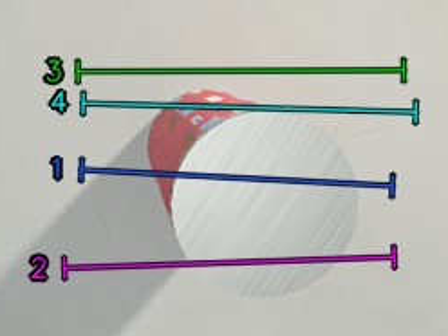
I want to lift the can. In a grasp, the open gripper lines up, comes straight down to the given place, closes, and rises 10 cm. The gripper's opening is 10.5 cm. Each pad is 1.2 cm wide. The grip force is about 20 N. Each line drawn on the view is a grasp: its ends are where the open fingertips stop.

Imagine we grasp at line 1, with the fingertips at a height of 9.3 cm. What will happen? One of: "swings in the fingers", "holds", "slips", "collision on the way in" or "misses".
holds
